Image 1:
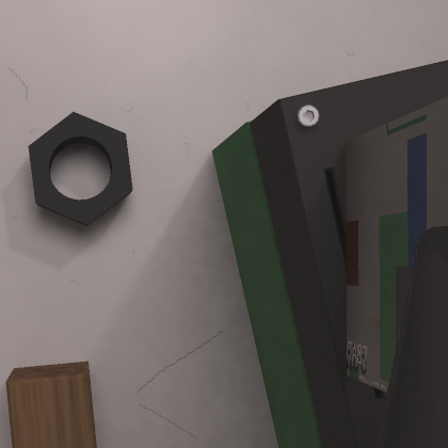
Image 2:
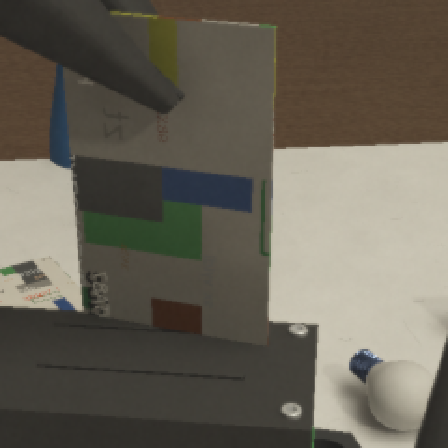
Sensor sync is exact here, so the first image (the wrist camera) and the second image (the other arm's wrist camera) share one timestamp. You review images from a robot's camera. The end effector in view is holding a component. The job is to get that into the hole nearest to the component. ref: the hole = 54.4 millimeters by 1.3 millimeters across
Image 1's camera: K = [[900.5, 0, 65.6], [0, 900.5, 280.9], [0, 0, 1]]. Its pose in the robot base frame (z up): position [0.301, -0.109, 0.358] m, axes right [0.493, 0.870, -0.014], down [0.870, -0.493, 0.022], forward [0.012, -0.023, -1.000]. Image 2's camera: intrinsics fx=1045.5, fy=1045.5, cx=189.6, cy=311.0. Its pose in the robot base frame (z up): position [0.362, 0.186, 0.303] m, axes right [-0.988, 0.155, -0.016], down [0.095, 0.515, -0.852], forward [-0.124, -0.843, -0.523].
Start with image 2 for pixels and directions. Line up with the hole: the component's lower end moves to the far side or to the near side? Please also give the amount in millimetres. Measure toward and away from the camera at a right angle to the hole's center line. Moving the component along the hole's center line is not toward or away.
Far side, 1 mm
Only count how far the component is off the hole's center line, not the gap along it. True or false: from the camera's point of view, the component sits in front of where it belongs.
True
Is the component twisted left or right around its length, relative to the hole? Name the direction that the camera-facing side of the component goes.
Left
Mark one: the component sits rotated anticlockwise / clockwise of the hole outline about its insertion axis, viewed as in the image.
clockwise
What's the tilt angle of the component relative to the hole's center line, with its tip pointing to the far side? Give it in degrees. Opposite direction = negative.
0
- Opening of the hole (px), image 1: (354, 284)
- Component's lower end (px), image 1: (348, 259)
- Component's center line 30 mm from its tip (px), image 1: (393, 258)
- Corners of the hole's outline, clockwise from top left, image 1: (327, 175), (332, 173), (381, 394), (376, 395)
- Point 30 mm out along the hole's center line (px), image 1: (400, 288)
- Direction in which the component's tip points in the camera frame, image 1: [0.01, -0.02, 1.00]
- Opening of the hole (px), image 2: (151, 328)
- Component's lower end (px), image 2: (173, 329)
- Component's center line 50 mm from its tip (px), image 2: (168, 160)
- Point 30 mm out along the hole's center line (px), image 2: (146, 231)
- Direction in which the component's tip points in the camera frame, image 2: [0.02, 0.85, 0.52]
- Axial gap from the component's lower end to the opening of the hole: 0 mm
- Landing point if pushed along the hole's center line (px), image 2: (173, 329)
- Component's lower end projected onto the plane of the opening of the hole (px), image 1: (347, 259)
